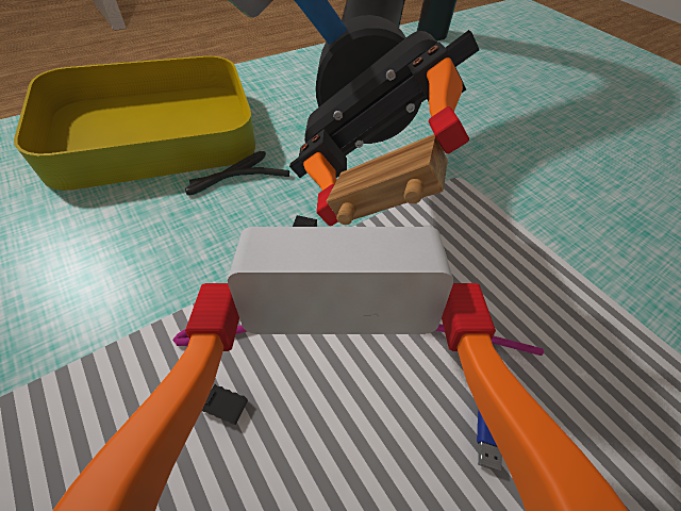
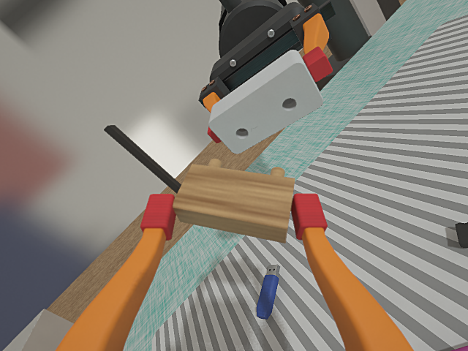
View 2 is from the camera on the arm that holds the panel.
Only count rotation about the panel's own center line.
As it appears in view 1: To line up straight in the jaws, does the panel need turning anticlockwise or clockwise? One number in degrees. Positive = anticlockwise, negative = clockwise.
6
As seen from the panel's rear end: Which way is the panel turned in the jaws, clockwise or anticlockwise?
Anticlockwise
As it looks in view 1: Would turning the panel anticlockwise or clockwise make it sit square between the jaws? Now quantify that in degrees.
Anticlockwise, 6 degrees
